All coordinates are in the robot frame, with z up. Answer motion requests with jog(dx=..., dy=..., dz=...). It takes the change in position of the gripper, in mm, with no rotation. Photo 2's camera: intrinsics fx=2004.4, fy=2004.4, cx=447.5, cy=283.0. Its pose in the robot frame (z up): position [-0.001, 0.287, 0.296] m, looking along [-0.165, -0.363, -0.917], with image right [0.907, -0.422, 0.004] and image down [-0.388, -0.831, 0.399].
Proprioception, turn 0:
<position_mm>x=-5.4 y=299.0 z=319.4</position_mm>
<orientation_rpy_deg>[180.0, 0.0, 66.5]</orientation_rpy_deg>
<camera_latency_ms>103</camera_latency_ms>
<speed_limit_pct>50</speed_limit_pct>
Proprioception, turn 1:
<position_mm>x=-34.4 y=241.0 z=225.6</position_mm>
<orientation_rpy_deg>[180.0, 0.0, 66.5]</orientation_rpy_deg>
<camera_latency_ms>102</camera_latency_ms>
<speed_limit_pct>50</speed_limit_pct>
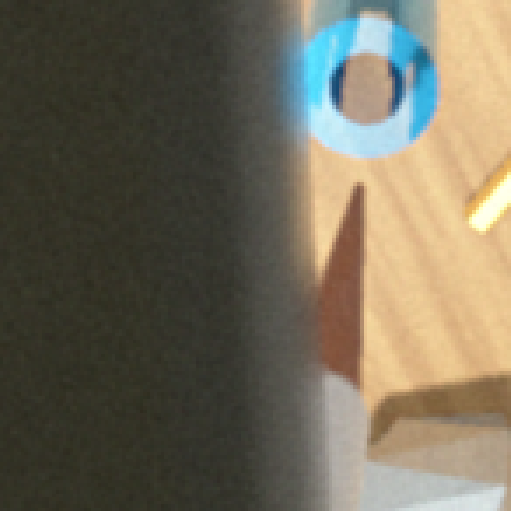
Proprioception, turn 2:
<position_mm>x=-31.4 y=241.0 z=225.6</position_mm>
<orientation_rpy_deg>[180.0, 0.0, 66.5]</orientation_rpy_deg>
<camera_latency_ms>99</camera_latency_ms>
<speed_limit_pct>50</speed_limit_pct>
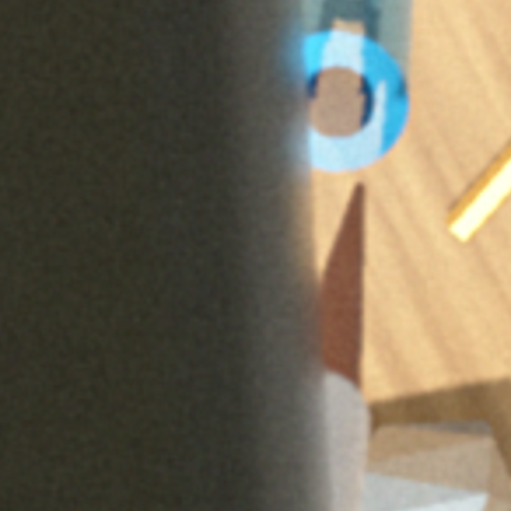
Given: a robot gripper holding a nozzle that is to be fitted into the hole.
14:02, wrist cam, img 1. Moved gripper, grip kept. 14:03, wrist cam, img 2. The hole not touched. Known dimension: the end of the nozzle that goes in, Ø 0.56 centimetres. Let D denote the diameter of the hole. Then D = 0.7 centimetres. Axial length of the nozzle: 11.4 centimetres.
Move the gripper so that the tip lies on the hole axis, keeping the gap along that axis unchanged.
jog(dx=-1.0, dy=3.8, dz=0.0)
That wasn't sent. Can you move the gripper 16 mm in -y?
jog(dx=0.0, dy=-16.0, dz=0.0)
